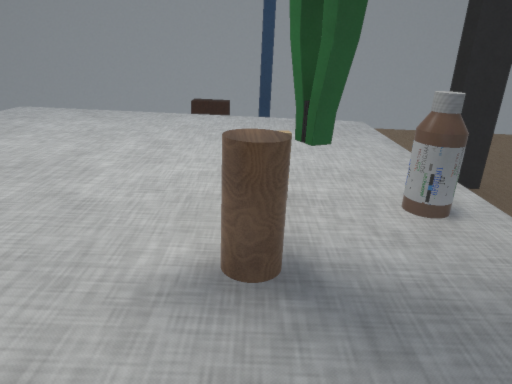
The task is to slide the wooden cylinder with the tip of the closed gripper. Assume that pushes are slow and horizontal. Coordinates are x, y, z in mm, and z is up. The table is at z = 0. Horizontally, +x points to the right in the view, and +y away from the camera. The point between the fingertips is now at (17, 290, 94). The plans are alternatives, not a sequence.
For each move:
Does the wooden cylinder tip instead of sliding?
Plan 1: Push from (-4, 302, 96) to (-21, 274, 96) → Yes
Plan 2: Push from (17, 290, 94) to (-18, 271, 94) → Yes
